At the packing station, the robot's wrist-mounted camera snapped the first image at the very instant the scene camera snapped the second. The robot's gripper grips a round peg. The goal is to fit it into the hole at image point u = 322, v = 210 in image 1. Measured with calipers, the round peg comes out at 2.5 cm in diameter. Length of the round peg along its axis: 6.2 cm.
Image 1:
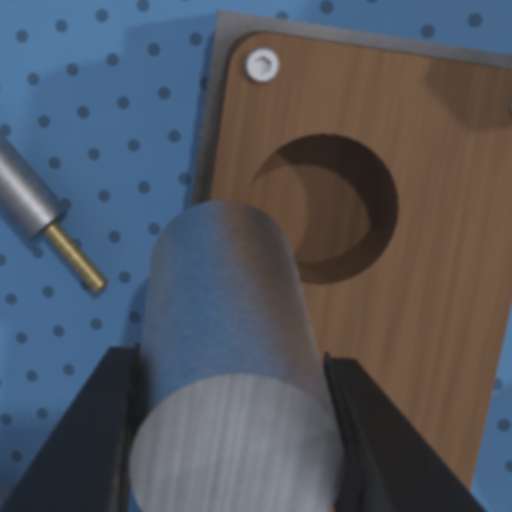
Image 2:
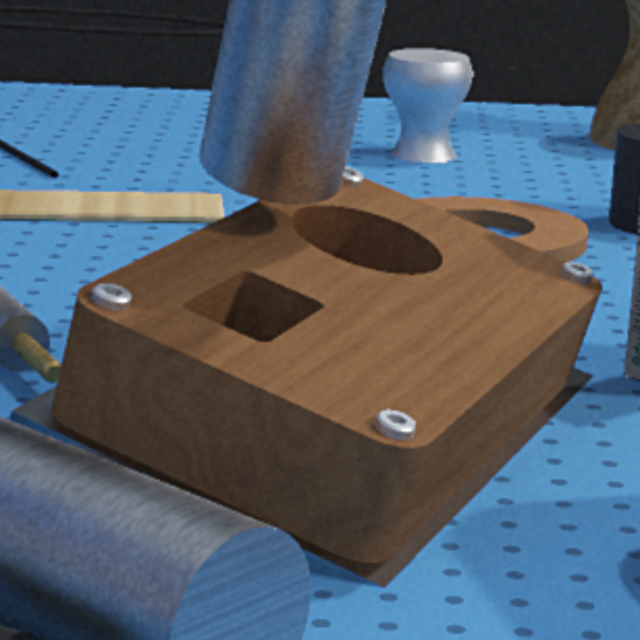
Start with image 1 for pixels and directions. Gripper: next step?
Tilt the round peg's tail end 7 deg toward the top of the picture, pivoting on its tip. Move the round peg 18.5 mm right and 8.1 mm toward the top of the picture. Then push it straight in.
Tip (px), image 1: (222, 268)
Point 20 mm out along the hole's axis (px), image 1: (339, 235)
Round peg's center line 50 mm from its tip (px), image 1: (233, 417)
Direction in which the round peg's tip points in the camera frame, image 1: [-0.05, -0.36, 0.93]
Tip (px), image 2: (270, 168)
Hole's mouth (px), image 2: (367, 239)
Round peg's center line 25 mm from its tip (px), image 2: (300, 33)
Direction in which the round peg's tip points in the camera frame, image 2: [-0.22, 0.79, 0.57]
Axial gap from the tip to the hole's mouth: 9.0 mm
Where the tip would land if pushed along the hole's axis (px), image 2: (257, 216)
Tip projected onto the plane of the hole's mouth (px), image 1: (220, 255)
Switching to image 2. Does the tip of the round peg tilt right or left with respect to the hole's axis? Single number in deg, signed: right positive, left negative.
2
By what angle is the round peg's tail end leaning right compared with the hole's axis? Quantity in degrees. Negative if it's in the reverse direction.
-2
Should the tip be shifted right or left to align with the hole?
Right
